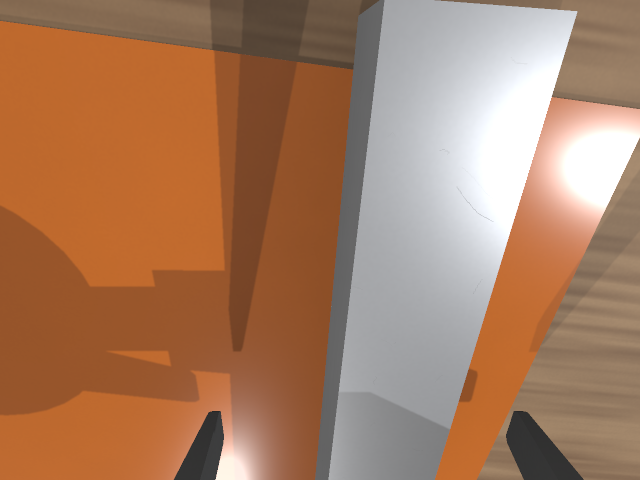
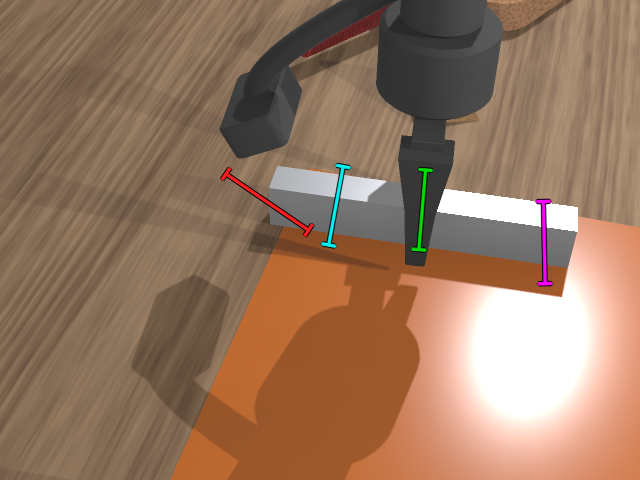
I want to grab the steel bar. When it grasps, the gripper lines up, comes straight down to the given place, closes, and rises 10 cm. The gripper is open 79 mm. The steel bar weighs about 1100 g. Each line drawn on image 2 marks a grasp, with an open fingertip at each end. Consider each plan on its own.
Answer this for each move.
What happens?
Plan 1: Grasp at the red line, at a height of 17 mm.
It slips out as the fingers close.
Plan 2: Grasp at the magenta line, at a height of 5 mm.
It swings in the fingers, since they grip too far from its center of mass.
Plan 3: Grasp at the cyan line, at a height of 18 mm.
It swings in the fingers, since they grip too far from its center of mass.
